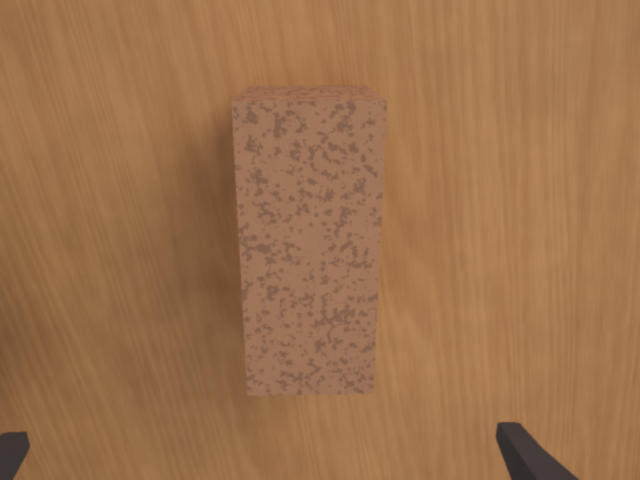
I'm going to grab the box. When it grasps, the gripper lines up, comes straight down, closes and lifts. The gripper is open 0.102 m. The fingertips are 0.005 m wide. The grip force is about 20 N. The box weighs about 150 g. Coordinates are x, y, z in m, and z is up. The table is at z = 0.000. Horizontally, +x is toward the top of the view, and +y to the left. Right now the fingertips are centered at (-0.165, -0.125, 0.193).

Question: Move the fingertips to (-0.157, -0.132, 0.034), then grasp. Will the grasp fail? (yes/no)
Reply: no
